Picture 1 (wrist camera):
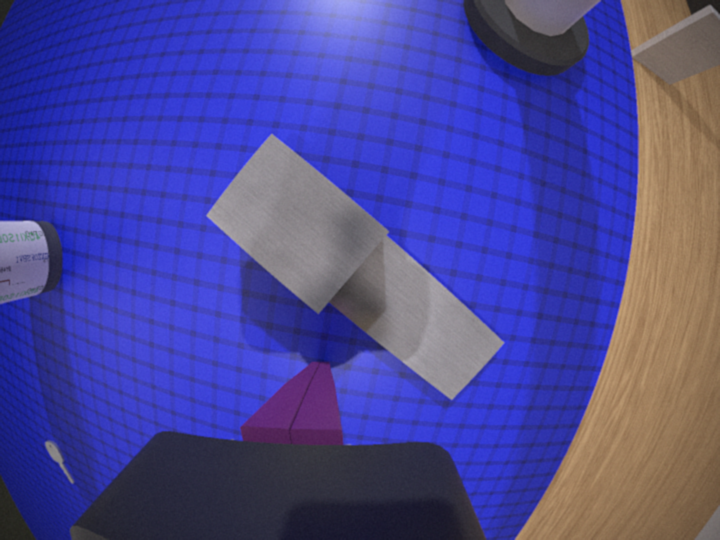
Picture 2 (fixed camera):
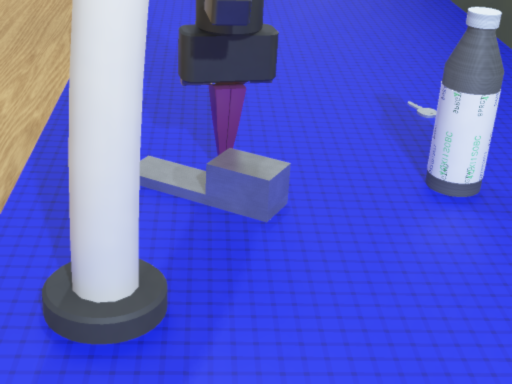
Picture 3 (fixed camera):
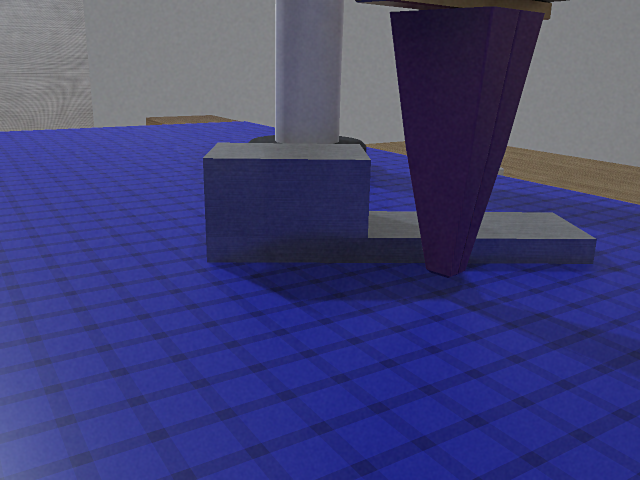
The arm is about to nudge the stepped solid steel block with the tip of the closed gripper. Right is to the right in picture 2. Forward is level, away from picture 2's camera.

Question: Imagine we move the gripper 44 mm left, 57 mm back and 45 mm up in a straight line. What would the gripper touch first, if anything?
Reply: Nothing
